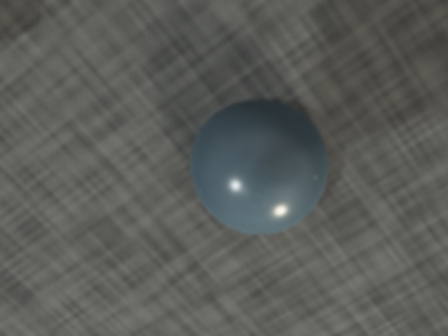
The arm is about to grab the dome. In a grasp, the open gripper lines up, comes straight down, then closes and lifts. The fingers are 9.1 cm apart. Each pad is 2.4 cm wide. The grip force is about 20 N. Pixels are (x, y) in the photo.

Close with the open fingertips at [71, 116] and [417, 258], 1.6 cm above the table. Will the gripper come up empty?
Yes.
